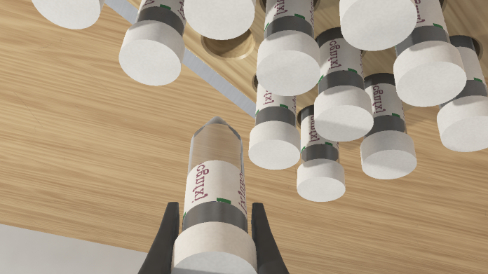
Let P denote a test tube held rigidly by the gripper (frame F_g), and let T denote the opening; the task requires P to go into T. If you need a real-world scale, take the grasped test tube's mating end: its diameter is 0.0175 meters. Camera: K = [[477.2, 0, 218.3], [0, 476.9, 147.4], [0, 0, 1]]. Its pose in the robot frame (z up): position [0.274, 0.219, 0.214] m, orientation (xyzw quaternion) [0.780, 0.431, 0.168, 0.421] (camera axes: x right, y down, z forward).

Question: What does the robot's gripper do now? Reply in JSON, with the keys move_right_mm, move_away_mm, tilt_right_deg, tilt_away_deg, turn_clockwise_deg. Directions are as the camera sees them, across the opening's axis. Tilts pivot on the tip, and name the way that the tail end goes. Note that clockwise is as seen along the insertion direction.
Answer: {"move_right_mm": 0.0, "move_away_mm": 1.8, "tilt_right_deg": -3, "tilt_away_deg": 20, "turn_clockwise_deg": 0}
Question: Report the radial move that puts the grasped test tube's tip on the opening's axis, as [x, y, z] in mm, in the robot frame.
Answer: [1.4, -1.1, 0.0]
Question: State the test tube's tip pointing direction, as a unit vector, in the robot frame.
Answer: [0.22, -0.26, -0.94]
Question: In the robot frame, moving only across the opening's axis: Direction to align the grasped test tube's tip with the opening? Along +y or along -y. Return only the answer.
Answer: -y
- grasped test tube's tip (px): x=217, y=121
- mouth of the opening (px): x=227, y=40
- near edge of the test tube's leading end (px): x=217, y=116
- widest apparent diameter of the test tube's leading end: 12 px
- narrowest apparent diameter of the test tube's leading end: 10 px
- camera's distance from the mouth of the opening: 20.6 cm
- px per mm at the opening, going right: 2.4
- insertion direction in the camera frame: [0.10, -0.80, 0.59]
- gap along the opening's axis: 45.7 mm
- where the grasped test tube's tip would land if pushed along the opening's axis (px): x=228, y=37
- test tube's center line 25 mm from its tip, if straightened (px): x=209, y=179
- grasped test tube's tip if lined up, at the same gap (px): x=216, y=124
